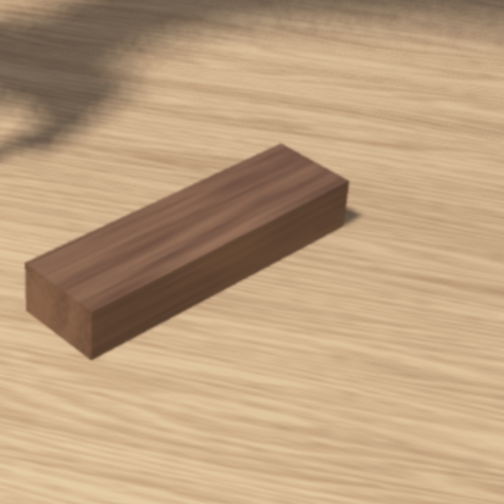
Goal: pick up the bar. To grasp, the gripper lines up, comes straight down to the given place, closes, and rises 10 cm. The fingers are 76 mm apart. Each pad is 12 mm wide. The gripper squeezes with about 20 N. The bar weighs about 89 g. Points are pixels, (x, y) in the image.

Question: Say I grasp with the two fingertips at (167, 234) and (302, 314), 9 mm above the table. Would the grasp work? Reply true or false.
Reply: false
